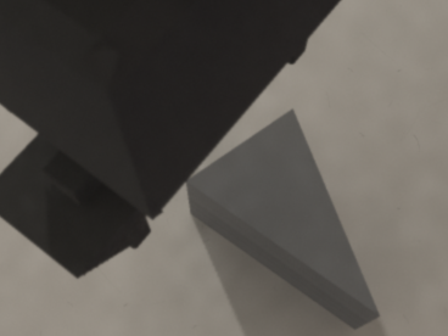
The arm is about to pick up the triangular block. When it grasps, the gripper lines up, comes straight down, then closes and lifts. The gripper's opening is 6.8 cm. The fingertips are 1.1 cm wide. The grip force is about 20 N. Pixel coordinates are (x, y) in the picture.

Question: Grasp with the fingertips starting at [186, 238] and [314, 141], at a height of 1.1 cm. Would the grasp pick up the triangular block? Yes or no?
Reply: Yes
